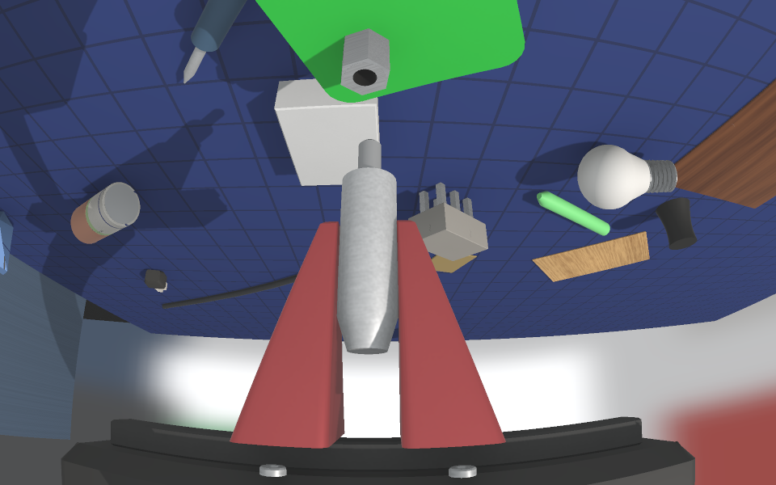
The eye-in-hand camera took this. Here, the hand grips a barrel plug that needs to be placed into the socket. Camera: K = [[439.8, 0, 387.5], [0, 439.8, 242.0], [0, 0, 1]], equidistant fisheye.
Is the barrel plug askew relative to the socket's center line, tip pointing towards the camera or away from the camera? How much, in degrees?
0°
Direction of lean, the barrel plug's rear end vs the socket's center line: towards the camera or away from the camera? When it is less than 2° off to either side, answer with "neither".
neither
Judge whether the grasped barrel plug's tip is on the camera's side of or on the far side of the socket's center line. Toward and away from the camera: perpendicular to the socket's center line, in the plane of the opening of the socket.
Far side
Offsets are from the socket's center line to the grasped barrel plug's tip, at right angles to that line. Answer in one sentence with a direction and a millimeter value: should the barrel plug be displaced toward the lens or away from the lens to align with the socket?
It should be displaced 12 mm toward the lens.
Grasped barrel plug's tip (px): (370, 143)
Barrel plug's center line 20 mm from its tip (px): (368, 216)
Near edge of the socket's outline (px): (364, 69)
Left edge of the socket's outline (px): (352, 77)
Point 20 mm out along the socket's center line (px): (363, 145)
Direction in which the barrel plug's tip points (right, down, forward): [-0.01, -0.92, 0.39]
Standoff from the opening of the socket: 10 mm
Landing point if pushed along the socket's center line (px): (370, 111)
